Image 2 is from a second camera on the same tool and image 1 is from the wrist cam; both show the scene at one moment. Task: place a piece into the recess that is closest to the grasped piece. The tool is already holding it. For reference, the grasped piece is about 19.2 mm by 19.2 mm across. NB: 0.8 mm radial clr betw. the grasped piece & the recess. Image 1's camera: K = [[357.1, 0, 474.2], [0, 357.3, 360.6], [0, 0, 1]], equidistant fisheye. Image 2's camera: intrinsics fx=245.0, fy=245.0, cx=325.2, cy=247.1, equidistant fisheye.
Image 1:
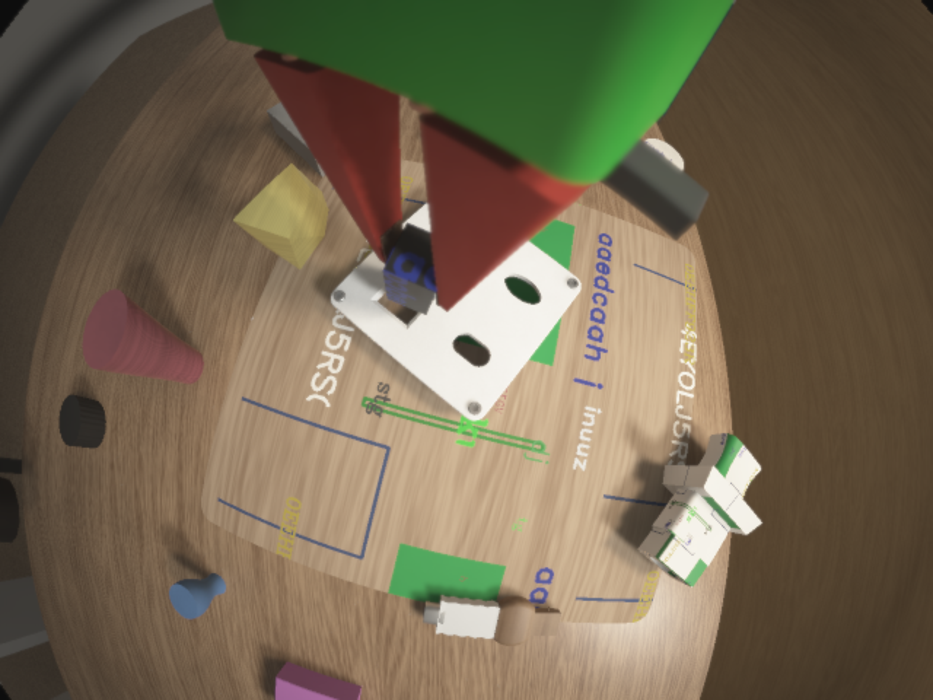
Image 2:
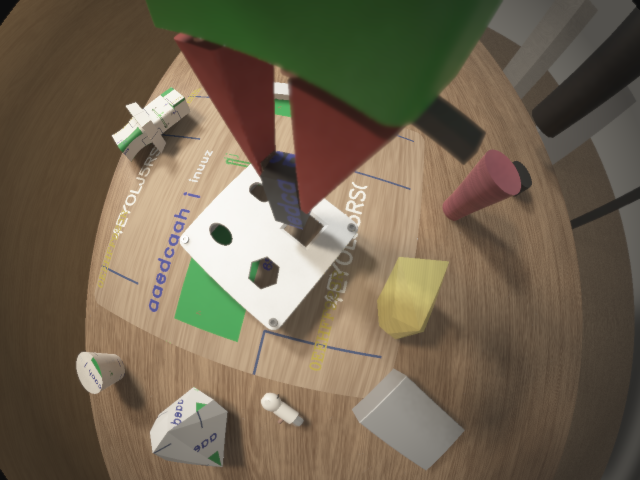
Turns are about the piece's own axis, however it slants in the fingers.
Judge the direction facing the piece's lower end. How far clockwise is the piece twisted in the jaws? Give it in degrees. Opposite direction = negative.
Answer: 18

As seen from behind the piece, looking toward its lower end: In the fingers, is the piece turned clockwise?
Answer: No

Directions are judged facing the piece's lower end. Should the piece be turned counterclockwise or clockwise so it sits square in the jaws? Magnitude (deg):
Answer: 18° counterclockwise

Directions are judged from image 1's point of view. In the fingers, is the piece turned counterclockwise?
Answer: Yes
